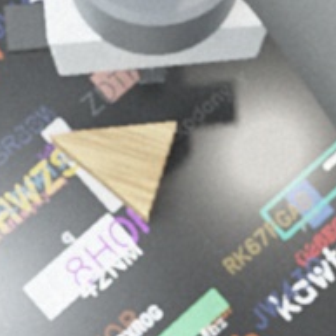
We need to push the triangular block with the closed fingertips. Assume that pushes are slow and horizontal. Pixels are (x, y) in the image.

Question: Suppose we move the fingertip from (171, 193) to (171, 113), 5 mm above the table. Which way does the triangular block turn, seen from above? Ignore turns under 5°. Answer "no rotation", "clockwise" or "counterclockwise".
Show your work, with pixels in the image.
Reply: In the image, it goes mostly up.
The center of mass is at (124, 162).
The push's line passes right of the center of mass.
Pushing up, right of the center of mass, turns it counterclockwise.
Answer: counterclockwise
